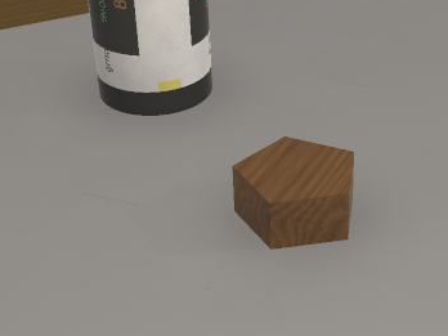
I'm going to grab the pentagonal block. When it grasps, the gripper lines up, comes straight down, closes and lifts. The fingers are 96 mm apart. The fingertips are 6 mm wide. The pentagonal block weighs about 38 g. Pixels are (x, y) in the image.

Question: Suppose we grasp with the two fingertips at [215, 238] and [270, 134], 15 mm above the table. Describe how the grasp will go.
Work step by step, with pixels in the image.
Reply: Way in: clear.
The fingers overlap it by 11 mm from their tips.
They meet a corner or a slope.
That's too steep for friction to hold.
Answer: It slips out as the fingers close.
